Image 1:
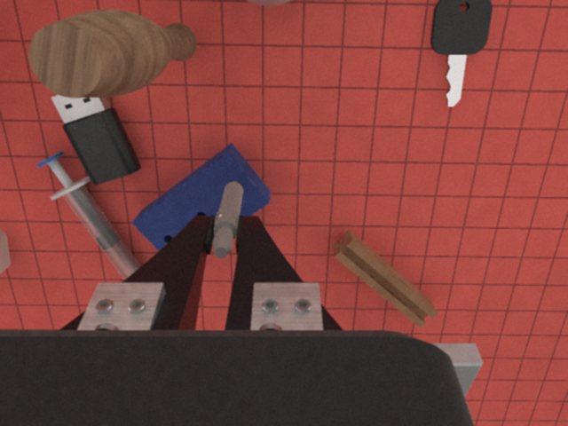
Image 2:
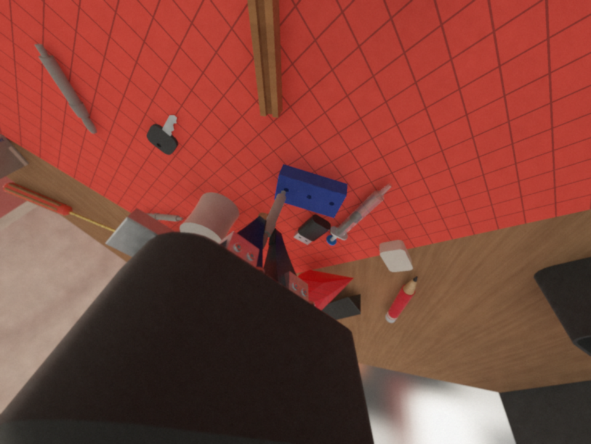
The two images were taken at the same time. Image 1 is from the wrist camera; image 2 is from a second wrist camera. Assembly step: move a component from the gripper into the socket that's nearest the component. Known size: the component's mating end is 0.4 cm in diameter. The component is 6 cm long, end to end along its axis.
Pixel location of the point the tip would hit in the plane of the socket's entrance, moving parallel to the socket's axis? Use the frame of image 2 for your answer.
[283, 191]
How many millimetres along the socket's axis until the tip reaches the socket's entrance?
0.7 mm
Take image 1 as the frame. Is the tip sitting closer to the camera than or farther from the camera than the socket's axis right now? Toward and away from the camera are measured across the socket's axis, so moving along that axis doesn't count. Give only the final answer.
closer
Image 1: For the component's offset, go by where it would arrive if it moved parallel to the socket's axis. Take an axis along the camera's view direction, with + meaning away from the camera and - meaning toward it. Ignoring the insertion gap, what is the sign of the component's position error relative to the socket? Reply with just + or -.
-
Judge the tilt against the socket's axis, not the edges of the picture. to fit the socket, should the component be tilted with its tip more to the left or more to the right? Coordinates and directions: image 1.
right
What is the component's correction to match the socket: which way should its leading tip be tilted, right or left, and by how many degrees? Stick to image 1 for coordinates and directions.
Right, 2 degrees
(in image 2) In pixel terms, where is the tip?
[283, 192]
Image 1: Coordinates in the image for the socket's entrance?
[235, 191]
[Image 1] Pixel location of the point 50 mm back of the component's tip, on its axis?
[224, 237]
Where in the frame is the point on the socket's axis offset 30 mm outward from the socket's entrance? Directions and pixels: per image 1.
[227, 220]
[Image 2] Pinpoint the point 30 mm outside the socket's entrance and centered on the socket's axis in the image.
[276, 216]
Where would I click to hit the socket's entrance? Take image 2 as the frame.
[286, 190]
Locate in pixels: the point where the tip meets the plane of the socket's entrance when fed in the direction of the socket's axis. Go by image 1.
[235, 185]
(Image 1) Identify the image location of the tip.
[234, 185]
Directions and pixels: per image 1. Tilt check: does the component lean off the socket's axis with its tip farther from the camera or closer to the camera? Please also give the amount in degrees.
farther, 1°
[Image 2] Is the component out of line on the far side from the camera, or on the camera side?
On the far side from the camera, 2.7 mm.
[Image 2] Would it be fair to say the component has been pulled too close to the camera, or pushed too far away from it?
pushed
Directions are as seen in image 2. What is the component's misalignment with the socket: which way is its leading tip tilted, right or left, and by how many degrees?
Right, 2 degrees
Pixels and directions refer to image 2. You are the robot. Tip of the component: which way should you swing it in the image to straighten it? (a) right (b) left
b
